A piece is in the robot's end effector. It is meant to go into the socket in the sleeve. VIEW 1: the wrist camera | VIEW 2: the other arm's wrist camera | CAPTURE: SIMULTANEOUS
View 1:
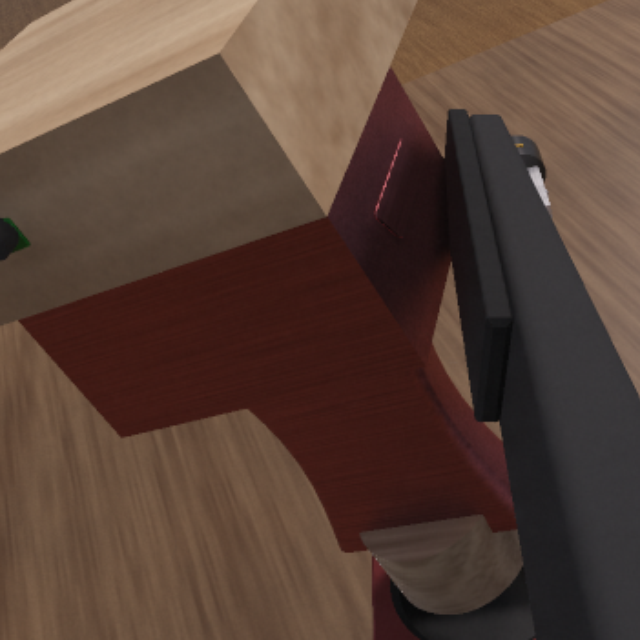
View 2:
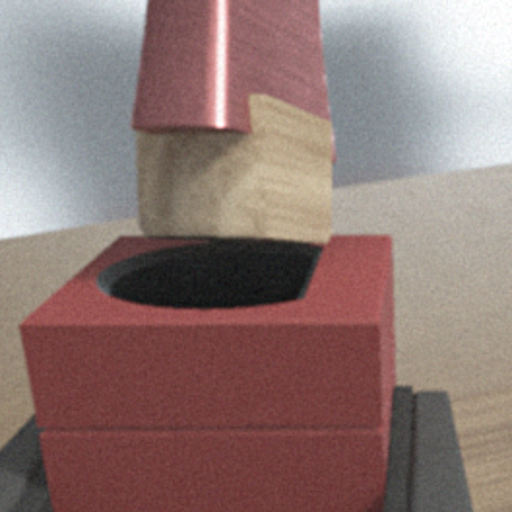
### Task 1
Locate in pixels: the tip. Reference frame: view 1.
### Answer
(464, 551)

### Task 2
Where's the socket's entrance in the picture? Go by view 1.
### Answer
(479, 572)

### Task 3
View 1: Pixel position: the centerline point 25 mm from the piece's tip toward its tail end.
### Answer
(366, 415)

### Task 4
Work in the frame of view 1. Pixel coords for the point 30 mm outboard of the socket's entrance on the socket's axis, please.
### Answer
(430, 392)

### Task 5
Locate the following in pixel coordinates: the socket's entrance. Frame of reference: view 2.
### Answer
(230, 271)

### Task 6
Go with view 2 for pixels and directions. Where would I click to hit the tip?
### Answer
(246, 239)

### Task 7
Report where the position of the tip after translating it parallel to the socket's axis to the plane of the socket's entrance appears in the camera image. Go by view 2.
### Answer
(249, 267)

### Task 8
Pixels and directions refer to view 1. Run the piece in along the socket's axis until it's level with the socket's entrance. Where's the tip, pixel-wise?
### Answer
(468, 564)

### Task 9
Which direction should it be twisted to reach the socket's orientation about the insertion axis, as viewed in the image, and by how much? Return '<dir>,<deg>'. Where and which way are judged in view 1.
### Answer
counterclockwise,14

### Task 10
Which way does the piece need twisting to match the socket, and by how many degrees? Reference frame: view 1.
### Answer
Counterclockwise, 14°

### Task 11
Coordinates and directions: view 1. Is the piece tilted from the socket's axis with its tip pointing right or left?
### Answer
Right

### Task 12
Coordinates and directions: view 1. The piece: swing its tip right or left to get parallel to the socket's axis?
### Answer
Left

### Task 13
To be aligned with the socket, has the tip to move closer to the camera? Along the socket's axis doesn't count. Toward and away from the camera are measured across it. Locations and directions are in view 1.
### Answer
Yes

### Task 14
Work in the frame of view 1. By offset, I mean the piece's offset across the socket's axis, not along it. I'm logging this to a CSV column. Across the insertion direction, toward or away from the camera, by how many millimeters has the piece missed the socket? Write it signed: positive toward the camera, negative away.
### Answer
-1.5

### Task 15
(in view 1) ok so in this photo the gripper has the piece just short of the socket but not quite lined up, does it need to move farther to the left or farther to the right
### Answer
farther to the right

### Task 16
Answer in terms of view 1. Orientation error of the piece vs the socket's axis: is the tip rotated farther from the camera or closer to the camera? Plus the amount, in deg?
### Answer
3° closer

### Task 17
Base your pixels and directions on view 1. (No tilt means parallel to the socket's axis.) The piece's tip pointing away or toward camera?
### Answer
toward

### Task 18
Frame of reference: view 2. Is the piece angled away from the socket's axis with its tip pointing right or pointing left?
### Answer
Left

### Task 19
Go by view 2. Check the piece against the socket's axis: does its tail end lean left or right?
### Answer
Right
